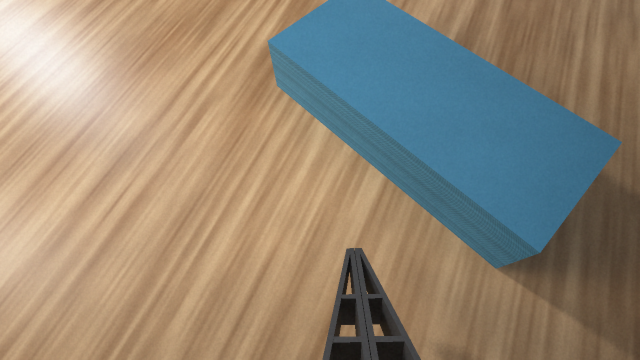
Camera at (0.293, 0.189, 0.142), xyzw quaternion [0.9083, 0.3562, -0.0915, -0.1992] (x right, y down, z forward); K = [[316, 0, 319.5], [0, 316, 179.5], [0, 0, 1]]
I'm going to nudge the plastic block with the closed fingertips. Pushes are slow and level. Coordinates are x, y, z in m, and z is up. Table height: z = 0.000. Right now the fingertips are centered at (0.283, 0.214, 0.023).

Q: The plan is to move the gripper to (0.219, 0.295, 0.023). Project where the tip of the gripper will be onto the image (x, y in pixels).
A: (361, 53)

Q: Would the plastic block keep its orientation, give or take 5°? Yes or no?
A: No

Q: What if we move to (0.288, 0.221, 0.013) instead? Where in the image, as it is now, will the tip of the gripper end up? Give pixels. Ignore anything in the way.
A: (374, 256)

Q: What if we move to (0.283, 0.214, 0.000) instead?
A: (350, 266)

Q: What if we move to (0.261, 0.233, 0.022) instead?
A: (344, 186)

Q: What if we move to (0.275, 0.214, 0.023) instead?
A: (337, 242)

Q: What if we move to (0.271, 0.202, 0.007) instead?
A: (310, 265)

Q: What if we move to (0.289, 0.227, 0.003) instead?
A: (381, 253)

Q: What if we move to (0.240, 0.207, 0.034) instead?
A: (257, 186)
